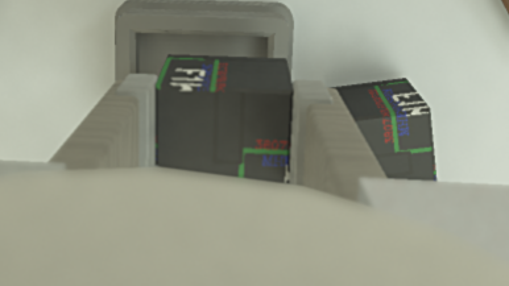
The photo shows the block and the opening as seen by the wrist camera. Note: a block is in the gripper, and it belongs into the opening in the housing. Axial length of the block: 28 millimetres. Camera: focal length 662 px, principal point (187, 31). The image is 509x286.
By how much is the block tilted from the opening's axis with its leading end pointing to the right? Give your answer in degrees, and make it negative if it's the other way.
0
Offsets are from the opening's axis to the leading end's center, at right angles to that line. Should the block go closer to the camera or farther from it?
Farther
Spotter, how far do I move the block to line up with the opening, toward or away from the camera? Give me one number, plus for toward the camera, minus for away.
-1.7 mm
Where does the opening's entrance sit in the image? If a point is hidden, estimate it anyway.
(200, 88)
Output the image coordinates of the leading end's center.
(225, 99)
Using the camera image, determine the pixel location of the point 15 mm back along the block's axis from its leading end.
(224, 118)
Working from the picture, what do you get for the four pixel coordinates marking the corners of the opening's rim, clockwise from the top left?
(134, 33), (269, 38), (264, 141), (135, 135)
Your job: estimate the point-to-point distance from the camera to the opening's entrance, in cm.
18.9 cm
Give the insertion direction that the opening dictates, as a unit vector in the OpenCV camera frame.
[0.09, -0.23, 0.97]
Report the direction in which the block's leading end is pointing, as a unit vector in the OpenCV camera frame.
[0.08, -0.22, 0.97]
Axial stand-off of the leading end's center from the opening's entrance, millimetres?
10.7 mm
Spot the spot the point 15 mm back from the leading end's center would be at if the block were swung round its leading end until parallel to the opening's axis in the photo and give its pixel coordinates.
(224, 118)
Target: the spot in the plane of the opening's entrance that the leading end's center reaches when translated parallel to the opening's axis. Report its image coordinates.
(226, 86)
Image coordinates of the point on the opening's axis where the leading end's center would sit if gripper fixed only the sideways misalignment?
(197, 100)
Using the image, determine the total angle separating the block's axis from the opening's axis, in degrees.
0
